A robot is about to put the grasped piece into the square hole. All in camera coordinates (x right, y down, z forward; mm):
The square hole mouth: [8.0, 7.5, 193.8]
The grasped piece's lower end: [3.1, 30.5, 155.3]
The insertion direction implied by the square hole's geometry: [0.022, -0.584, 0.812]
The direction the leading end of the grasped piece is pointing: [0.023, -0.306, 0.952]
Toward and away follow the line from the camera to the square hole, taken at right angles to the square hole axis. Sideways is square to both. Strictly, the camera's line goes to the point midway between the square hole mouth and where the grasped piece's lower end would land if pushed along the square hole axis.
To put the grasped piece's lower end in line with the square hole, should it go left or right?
right
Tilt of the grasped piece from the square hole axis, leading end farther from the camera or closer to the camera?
farther
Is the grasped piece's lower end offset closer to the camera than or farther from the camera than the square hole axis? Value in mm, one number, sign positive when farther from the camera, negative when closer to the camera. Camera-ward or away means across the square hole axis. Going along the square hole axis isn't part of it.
-3.9
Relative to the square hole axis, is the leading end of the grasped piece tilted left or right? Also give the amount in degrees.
0°
